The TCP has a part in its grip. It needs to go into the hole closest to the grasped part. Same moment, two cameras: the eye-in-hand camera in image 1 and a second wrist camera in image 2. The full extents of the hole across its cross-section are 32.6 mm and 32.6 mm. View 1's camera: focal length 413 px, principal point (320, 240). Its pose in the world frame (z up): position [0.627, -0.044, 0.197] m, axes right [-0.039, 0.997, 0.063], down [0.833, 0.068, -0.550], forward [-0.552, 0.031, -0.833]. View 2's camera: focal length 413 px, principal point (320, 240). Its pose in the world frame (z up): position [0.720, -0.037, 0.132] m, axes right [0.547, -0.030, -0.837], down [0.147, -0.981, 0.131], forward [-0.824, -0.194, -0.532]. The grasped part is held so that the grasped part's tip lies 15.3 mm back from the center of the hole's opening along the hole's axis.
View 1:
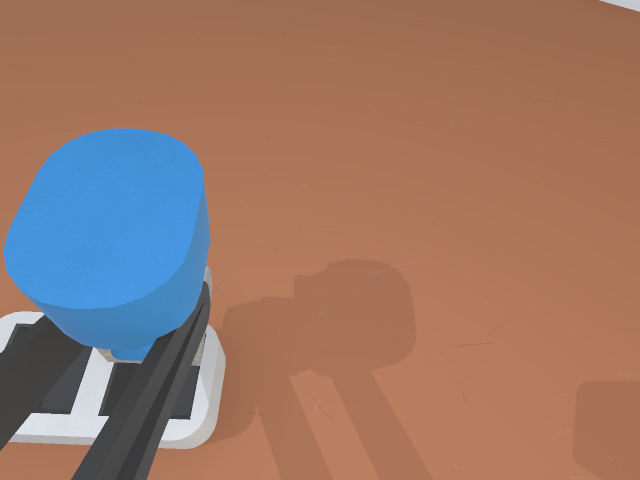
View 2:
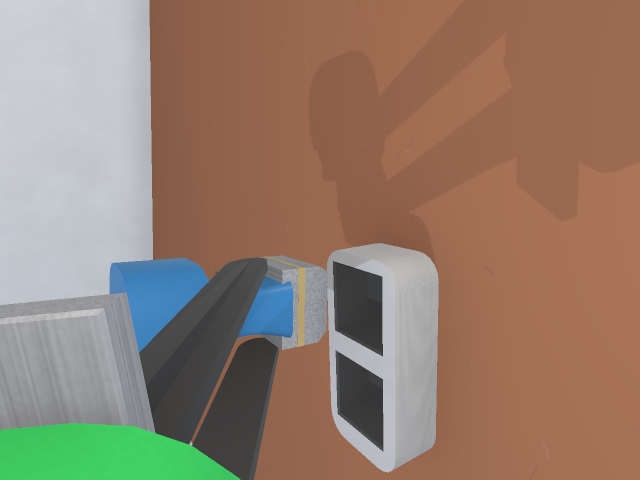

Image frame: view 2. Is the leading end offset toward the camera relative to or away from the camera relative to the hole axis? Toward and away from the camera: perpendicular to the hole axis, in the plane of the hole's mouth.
away
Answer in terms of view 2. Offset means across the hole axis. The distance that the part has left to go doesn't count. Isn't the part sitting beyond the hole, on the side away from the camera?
Yes
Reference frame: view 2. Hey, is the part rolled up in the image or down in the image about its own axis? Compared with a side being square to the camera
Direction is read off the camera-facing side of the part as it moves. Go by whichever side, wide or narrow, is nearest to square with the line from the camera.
down
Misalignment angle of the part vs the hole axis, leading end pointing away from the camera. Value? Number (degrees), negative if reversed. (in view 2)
+2
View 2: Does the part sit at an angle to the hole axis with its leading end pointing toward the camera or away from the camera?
away
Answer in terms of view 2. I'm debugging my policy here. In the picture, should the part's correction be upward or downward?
Downward
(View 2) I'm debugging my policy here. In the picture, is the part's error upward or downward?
Upward
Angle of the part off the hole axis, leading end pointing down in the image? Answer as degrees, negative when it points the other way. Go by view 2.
+4
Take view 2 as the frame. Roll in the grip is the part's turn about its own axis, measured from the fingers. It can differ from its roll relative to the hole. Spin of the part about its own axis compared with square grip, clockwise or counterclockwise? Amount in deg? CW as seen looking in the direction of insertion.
0°
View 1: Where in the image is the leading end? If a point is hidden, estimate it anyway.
(166, 328)
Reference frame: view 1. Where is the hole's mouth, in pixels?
(155, 371)
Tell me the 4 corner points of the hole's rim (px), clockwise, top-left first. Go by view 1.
(126, 331), (203, 335), (187, 416), (101, 413)
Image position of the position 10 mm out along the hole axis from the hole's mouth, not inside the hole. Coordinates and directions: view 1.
(148, 364)
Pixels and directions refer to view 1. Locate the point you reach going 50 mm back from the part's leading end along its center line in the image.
(138, 264)
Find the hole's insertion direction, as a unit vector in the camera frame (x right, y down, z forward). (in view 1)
[-0.06, 0.55, 0.83]
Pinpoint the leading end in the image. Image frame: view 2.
(311, 294)
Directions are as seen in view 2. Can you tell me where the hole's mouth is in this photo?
(356, 305)
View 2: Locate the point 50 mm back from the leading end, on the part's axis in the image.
(199, 310)
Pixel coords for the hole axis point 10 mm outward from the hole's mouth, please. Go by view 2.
(337, 310)
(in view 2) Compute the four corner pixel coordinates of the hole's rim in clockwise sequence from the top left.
(334, 263), (380, 278), (381, 353), (336, 328)
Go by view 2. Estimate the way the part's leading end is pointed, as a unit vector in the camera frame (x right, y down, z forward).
[0.84, -0.05, 0.54]
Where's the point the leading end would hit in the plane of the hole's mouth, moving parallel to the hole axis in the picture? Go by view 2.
(339, 287)
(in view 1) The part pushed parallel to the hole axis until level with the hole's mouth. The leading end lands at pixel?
(175, 341)
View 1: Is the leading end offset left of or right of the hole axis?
right
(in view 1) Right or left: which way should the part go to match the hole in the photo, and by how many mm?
Left, 6 mm
